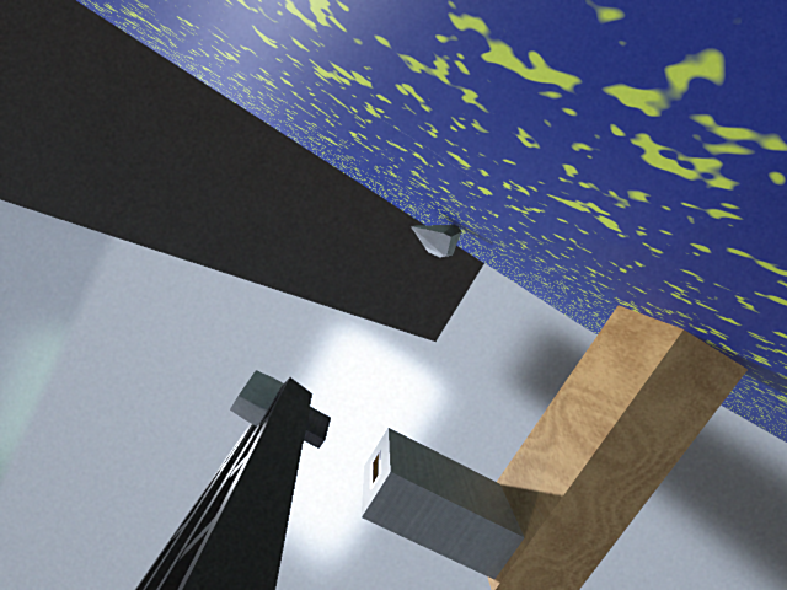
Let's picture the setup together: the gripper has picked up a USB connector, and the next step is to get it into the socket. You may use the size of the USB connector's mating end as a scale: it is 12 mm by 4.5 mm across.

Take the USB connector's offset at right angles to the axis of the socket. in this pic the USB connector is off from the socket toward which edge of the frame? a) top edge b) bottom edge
a
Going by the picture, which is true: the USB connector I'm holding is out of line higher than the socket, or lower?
higher
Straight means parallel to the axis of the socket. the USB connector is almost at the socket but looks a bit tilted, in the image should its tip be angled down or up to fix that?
its tip should be angled up.
